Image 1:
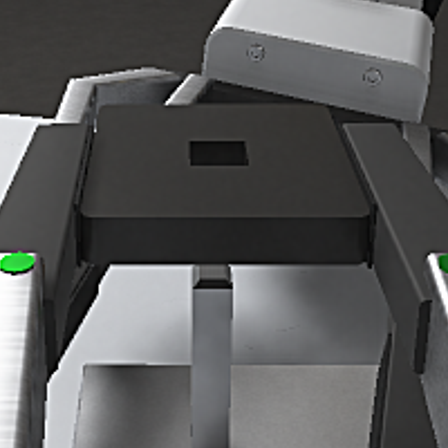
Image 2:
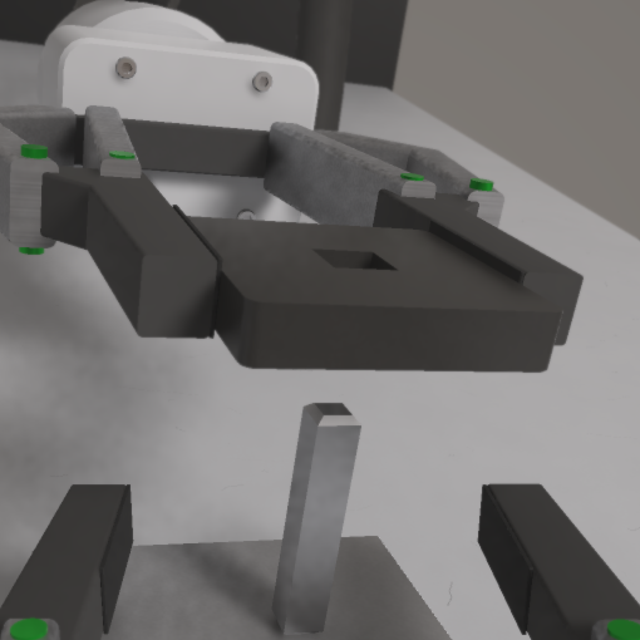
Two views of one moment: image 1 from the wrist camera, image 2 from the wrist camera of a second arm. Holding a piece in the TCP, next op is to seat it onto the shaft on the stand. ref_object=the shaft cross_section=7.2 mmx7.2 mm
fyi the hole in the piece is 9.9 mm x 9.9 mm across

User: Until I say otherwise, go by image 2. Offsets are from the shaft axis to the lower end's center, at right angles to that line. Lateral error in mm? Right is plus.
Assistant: -0.6 mm
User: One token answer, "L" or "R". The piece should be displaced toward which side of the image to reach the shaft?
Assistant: R
